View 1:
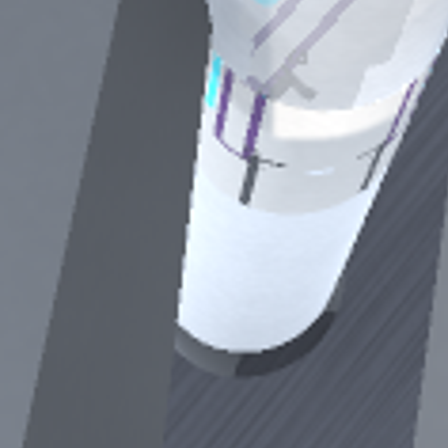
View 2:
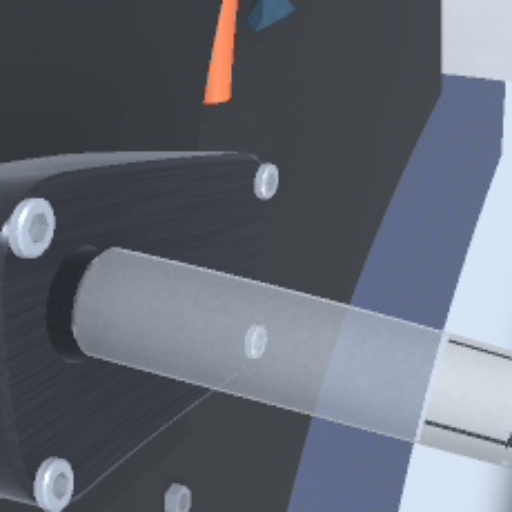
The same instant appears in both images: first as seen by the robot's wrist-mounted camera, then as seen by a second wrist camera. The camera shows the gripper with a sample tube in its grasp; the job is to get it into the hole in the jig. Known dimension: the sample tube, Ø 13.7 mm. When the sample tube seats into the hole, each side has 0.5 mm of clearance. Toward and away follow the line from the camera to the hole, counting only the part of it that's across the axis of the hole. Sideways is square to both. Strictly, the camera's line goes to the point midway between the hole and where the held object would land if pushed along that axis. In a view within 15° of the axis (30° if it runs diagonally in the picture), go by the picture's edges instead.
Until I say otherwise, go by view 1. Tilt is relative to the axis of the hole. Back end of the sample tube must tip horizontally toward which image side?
Left
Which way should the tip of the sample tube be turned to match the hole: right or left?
Right
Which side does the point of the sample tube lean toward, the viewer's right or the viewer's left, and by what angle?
The viewer's left, 9°
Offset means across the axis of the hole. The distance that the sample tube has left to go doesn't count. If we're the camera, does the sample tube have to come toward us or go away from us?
toward us
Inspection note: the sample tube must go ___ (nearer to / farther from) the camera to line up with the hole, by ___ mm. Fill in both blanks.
Nearer to, 0.7 mm
